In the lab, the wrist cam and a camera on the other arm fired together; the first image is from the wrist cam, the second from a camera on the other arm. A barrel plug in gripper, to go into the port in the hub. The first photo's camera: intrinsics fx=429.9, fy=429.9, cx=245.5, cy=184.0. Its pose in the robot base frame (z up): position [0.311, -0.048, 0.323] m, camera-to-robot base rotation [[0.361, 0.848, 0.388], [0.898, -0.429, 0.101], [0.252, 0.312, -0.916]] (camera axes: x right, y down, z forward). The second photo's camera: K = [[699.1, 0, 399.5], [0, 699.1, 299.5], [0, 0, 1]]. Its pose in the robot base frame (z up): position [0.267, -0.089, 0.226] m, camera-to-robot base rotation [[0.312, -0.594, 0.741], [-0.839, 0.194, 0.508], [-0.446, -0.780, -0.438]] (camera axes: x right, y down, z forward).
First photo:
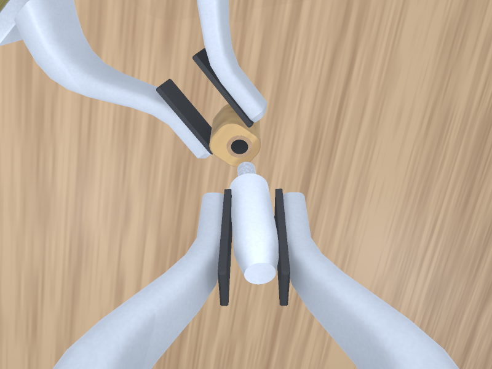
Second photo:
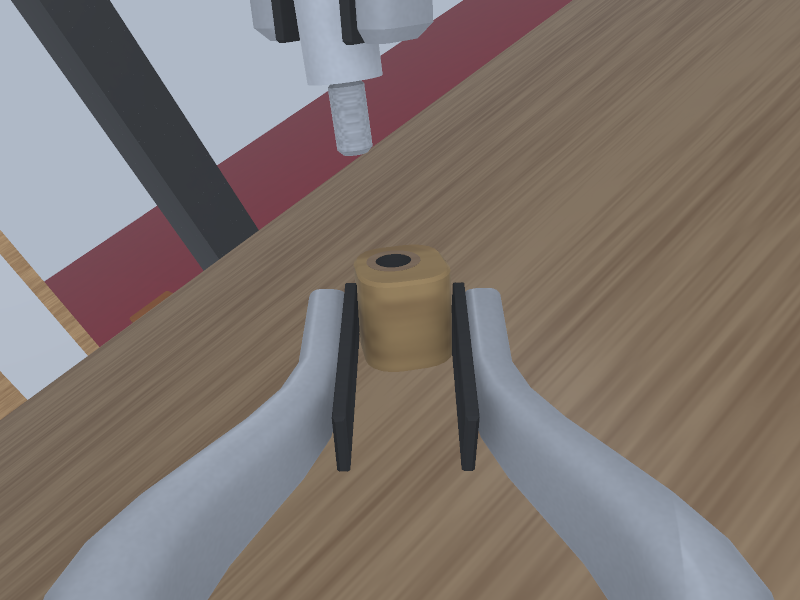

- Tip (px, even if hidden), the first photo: (246, 167)
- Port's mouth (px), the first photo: (239, 146)
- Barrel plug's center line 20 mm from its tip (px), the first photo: (251, 209)
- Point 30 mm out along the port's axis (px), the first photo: (237, 201)
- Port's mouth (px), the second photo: (393, 260)
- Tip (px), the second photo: (355, 153)
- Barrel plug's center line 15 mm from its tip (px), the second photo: (341, 51)
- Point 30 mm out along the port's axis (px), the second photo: (381, 76)
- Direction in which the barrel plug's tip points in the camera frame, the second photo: [0.12, 0.92, 0.38]
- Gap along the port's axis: 19 mm
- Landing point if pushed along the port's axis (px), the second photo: (365, 266)
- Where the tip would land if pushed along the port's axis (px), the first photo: (246, 136)

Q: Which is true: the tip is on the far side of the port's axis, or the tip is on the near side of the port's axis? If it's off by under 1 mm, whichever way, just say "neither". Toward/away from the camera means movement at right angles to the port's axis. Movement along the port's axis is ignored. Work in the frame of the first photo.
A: Near side

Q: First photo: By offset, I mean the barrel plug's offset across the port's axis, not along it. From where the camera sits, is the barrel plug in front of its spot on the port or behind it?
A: in front

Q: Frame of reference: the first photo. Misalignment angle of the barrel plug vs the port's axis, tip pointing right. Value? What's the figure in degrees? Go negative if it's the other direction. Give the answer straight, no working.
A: -5

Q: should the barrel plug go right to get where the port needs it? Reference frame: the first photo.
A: no

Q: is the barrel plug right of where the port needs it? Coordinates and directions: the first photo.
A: yes

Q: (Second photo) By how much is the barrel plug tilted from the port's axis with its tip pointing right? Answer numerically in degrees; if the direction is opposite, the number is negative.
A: 4
